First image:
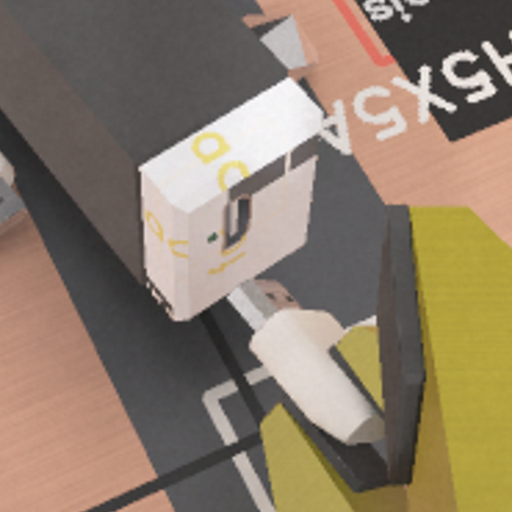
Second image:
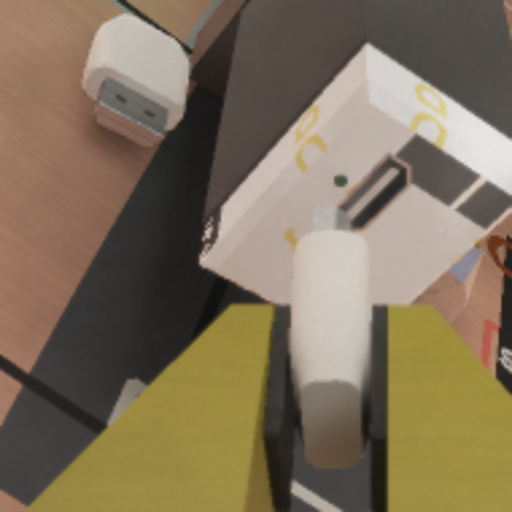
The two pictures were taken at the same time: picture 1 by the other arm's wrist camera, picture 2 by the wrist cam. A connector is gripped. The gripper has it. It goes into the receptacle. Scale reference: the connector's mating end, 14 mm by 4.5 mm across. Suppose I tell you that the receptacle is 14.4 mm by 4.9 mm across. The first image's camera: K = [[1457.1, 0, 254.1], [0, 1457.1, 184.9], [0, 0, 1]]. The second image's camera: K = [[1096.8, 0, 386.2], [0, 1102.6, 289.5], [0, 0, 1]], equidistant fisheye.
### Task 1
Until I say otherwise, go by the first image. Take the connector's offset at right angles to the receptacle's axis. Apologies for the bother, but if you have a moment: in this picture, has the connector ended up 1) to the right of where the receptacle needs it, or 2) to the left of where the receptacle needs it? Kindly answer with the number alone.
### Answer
2
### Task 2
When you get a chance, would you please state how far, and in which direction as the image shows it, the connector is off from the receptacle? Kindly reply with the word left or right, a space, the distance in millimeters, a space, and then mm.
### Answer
left 5 mm
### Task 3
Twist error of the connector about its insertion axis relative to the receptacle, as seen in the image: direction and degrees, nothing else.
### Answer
counterclockwise 38°
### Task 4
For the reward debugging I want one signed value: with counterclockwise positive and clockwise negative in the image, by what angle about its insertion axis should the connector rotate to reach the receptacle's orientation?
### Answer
-38°
